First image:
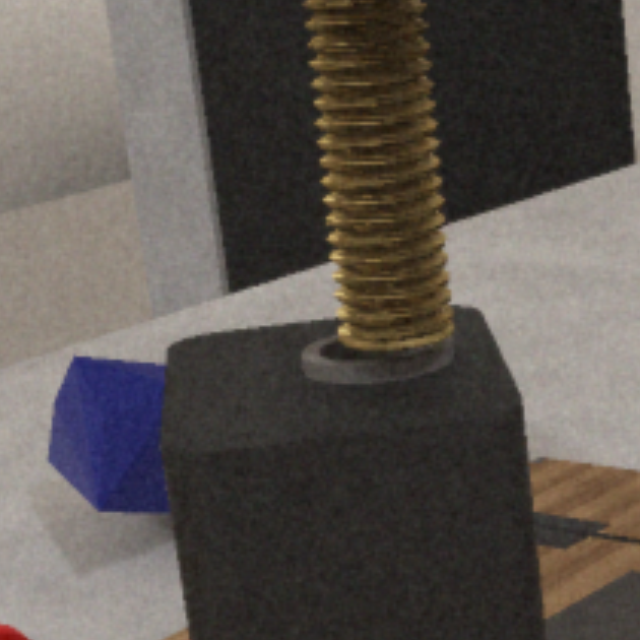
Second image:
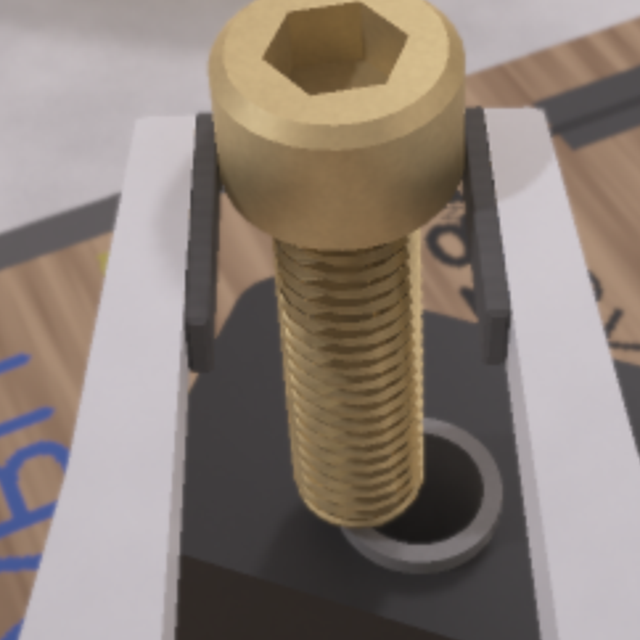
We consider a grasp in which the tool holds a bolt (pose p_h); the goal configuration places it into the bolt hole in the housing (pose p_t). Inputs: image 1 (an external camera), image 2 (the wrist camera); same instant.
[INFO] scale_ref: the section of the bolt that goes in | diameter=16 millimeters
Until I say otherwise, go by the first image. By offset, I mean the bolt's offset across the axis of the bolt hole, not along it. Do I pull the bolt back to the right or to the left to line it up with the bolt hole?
left

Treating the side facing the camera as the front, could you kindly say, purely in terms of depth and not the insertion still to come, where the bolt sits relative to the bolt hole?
In front of it
